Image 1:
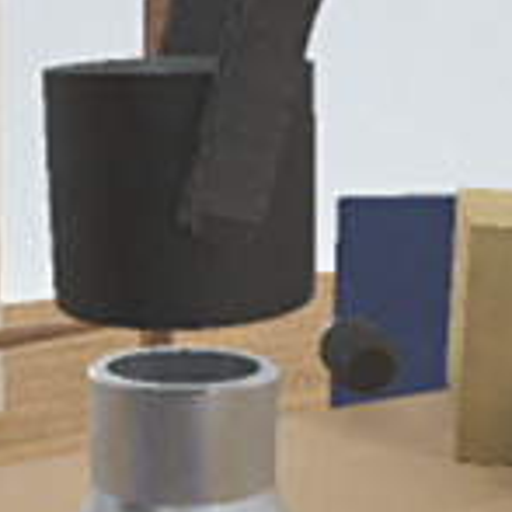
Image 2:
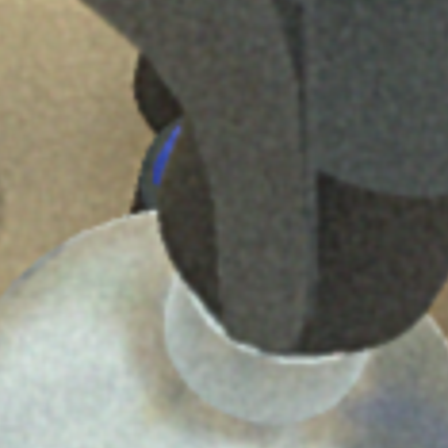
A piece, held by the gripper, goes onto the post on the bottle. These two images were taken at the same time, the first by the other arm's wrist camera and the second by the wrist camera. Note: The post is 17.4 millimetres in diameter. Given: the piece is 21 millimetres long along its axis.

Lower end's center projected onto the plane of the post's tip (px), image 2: [286, 269]
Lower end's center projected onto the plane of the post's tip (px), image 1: [184, 365]
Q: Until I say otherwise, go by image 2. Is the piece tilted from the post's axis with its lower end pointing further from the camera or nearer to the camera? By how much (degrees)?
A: Nearer, 3.4°
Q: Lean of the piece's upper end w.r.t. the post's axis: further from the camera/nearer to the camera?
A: Further
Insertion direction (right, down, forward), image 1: [-0.03, 0.93, 0.36]
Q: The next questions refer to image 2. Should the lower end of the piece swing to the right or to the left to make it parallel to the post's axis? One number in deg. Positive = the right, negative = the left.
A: 3.3
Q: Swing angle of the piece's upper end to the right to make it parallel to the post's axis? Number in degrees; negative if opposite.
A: -3.3
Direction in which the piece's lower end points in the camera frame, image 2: [-0.29, 0.59, 0.76]
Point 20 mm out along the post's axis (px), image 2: [344, 124]
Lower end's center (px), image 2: [303, 227]
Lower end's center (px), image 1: [185, 296]
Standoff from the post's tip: 6.4 mm
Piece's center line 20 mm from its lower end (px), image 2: [380, 68]
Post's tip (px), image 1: [183, 366]
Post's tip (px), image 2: [289, 267]
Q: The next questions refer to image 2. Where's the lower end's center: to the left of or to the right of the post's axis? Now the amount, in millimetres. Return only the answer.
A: Left, 0.2 mm
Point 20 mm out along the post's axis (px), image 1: [186, 145]
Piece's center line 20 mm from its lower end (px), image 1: [178, 74]
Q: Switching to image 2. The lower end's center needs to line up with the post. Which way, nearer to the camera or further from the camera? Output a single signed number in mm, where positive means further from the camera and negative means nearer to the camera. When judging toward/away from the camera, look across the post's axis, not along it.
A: 0.3
